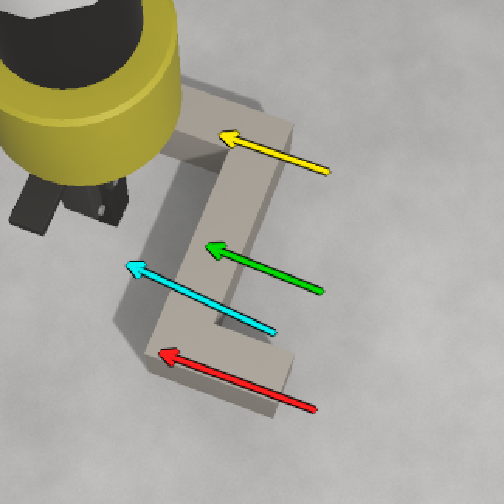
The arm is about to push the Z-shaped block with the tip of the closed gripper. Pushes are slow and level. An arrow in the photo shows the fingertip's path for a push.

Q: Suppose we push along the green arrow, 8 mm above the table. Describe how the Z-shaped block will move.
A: It slides along with almost no turn.
